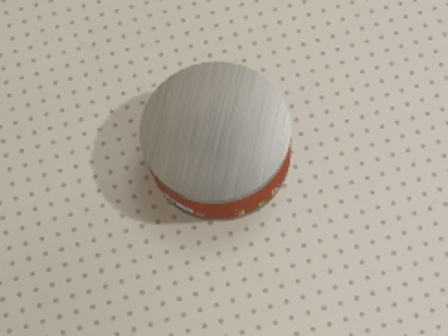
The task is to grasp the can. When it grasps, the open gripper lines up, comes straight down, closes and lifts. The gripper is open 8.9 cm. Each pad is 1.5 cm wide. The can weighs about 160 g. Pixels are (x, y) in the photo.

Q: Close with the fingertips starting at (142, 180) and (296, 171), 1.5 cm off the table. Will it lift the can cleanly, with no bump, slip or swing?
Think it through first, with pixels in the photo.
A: Way in: clear.
The fingers overlap it by 2.0 cm from their tips.
Width at the pads: 8.0 cm
Once gripped, the pads press on it about 10° from head-on.
Weight: about 160 g
Center of mass: (218, 142), 2.0 cm horizontally from the middle of where it's gripped
The pads can hold that.
Answer: Yes
